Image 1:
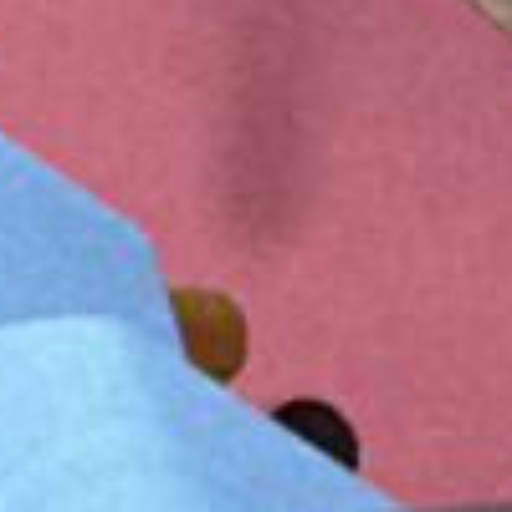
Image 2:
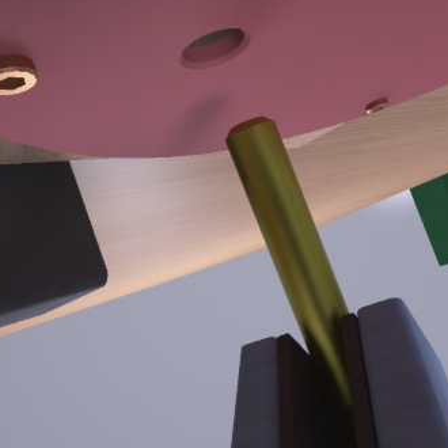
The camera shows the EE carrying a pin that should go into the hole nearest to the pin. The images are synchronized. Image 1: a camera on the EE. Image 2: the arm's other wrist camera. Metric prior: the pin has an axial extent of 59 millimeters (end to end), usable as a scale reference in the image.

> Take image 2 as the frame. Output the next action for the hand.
Swing the pin's rear end 7° nearer to the camera, pivoting on its leading end. Move the pin 8 mm nearer to the camera. Then push it straight in.
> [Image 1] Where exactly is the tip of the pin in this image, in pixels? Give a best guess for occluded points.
(208, 340)
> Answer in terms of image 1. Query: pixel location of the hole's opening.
(302, 452)
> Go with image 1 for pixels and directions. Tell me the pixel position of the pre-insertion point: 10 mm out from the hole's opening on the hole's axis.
(239, 475)
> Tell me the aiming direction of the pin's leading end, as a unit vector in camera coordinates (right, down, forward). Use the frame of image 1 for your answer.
[0.61, 0.01, 0.79]
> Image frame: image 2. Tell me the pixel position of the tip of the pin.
(246, 123)
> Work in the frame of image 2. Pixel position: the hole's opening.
(215, 49)
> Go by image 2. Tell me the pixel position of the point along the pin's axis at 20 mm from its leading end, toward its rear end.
(306, 275)
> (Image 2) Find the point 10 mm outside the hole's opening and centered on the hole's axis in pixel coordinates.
(247, 136)
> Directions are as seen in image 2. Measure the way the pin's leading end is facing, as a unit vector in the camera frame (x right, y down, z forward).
[-0.37, -0.93, -0.05]
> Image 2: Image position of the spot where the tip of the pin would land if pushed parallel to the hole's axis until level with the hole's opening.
(229, 76)
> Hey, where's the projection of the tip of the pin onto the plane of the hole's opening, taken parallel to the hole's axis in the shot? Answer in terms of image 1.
(248, 331)
